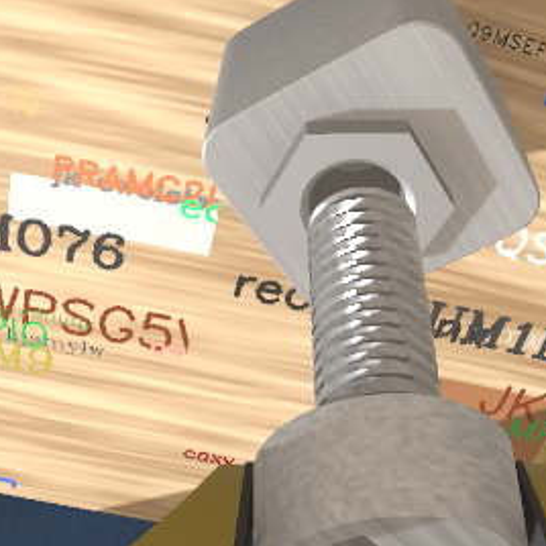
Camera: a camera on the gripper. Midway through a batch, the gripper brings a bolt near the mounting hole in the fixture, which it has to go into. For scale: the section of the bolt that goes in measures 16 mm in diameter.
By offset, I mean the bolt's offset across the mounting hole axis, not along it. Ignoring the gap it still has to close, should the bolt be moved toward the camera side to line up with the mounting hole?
No

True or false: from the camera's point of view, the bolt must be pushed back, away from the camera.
True

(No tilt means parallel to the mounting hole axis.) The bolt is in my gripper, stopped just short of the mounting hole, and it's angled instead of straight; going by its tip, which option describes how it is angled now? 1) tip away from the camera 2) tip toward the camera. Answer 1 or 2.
2

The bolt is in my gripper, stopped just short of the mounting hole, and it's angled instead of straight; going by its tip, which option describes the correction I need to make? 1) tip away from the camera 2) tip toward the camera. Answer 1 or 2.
1
